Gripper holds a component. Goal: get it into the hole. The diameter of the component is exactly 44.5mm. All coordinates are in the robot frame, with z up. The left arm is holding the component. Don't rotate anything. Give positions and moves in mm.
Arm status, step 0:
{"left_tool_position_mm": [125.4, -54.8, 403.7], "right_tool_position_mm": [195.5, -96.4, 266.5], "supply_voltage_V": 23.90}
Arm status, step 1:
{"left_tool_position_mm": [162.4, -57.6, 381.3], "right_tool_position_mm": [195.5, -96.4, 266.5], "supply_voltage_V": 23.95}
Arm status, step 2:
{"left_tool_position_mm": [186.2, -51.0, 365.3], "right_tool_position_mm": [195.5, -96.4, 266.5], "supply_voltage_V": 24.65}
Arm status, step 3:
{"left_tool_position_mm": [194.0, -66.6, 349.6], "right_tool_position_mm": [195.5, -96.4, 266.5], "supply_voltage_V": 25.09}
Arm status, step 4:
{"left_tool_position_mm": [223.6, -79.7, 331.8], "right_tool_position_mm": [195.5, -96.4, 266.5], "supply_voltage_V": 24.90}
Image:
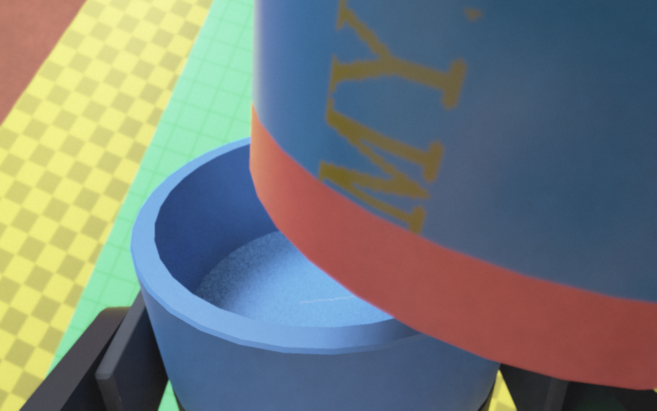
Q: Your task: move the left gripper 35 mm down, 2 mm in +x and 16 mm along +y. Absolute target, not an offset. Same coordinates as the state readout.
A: [225.6, -63.7, 296.8]
